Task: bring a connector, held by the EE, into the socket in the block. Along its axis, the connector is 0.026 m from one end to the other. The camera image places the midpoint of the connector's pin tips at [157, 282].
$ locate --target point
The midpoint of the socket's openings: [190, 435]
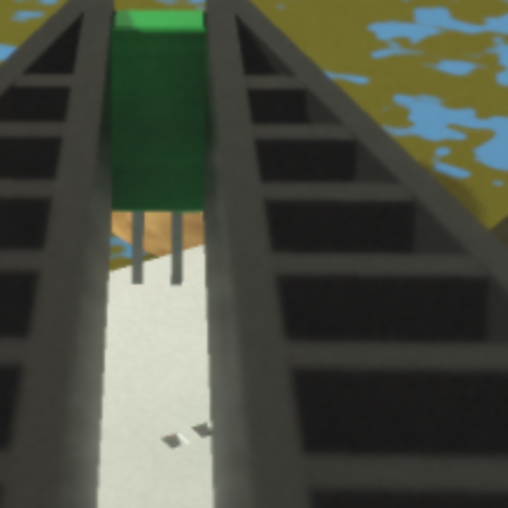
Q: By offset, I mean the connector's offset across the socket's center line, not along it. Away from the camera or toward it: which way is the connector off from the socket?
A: toward

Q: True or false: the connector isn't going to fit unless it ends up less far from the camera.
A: False

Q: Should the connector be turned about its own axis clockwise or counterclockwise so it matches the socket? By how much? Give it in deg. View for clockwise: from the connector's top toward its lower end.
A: counterclockwise, 32 degrees

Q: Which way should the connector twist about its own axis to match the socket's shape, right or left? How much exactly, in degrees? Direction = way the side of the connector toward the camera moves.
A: right, 32 degrees

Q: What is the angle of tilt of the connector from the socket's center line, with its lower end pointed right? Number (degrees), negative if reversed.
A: 0

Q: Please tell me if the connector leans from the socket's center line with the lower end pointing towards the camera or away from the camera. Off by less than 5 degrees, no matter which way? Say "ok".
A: ok

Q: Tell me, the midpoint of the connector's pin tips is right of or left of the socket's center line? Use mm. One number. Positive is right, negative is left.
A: -3

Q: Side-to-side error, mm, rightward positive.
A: -3 mm
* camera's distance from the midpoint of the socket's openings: 17.1 cm
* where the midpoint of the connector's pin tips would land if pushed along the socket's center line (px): [155, 450]
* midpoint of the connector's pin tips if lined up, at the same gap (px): [193, 268]
